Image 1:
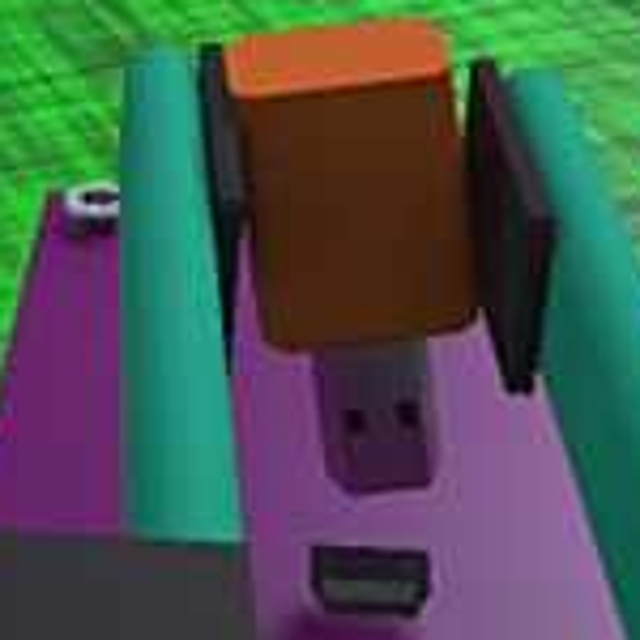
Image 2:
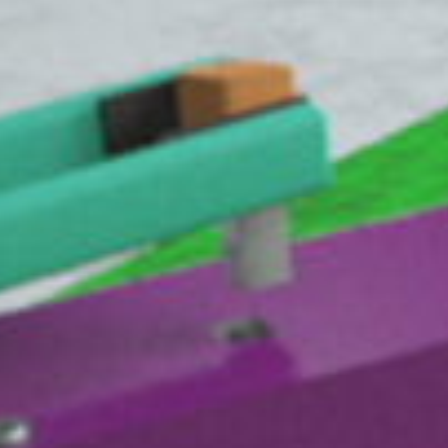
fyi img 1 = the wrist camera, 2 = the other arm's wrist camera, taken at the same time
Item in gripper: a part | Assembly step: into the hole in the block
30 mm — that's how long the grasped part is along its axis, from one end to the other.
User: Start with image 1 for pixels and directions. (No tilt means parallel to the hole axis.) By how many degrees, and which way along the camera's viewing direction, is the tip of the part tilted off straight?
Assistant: 3° toward the camera
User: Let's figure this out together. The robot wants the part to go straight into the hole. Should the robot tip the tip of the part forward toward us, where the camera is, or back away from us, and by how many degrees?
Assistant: Back away from us, 3 degrees.
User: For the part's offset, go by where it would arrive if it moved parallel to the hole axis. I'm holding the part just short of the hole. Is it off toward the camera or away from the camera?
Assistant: It's off away from the camera.
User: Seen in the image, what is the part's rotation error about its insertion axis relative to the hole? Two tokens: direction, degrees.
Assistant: anticlockwise 5
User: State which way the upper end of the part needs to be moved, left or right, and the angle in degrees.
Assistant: Right, 7 degrees
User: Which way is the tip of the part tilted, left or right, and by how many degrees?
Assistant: Right, 7 degrees
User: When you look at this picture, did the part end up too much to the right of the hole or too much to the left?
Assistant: right
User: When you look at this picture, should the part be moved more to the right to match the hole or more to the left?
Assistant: left
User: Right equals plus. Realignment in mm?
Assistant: -0.8 mm
